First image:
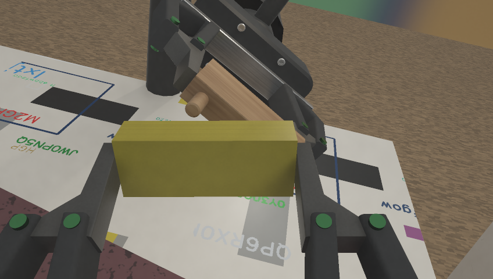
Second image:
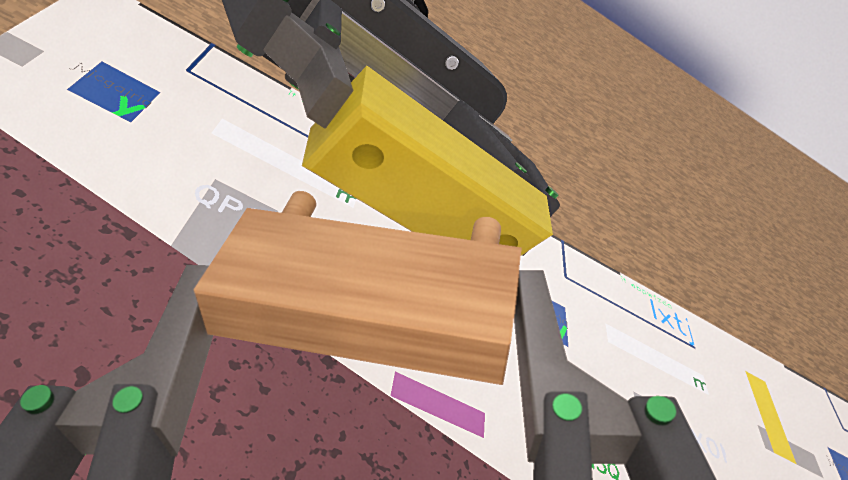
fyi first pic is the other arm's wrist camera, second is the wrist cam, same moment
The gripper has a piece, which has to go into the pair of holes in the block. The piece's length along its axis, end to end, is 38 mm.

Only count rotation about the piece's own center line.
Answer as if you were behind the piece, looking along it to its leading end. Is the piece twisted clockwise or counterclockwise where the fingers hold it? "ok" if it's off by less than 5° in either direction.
ok
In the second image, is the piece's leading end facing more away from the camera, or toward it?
away
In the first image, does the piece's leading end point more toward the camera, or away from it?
toward
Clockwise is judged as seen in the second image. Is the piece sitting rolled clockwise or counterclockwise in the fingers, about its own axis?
clockwise
